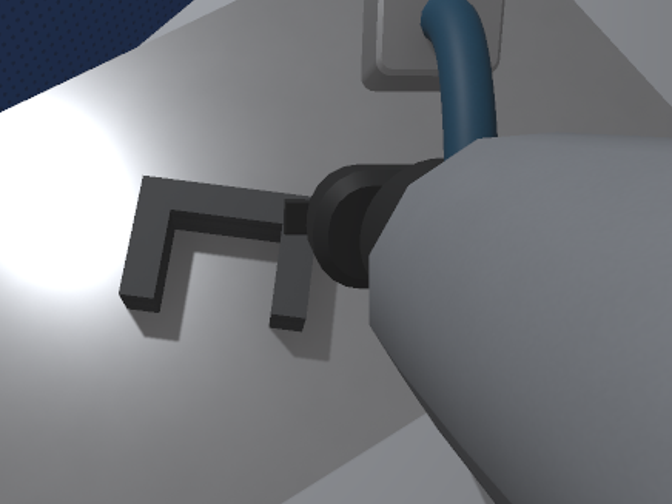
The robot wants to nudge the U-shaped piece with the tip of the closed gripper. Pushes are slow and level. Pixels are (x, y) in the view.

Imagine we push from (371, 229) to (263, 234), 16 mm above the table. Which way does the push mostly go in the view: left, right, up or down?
left

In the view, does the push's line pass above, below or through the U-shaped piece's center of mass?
Through it

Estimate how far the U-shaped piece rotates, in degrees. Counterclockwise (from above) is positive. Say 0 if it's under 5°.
0
